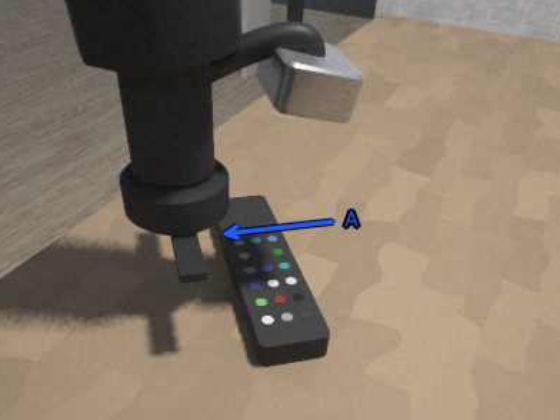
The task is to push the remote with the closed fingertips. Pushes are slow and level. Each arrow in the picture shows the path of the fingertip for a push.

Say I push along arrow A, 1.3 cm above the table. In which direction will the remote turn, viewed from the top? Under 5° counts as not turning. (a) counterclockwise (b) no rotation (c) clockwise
a
